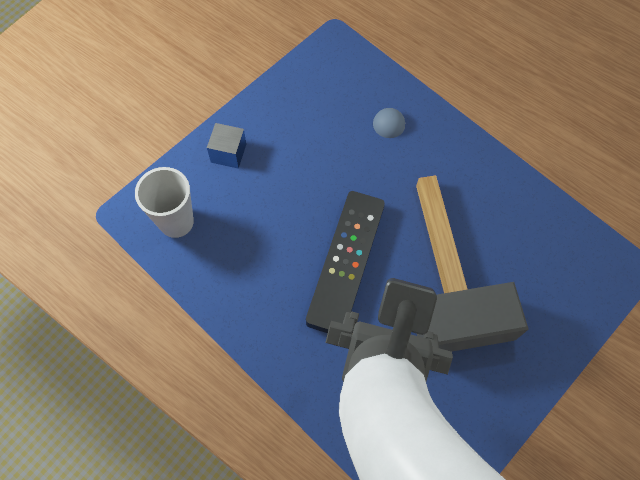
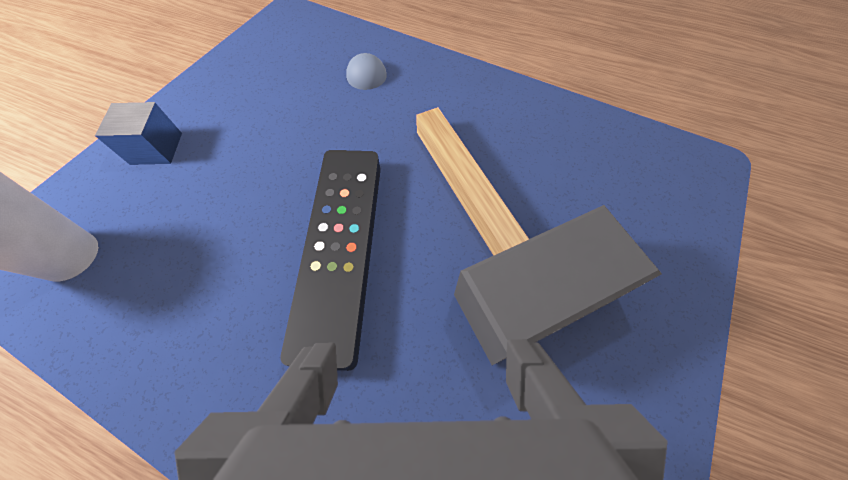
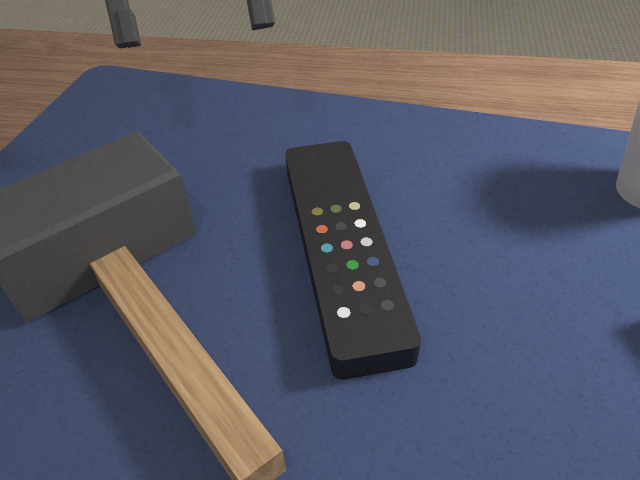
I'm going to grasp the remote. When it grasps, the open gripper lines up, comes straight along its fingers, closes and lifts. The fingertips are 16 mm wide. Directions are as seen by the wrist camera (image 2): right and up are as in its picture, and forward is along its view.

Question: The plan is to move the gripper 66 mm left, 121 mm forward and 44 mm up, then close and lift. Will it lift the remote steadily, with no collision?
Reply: Yes.

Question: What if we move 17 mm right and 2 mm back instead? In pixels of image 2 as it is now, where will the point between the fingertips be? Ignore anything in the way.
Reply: (464, 364)

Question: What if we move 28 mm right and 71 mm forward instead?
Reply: (469, 320)
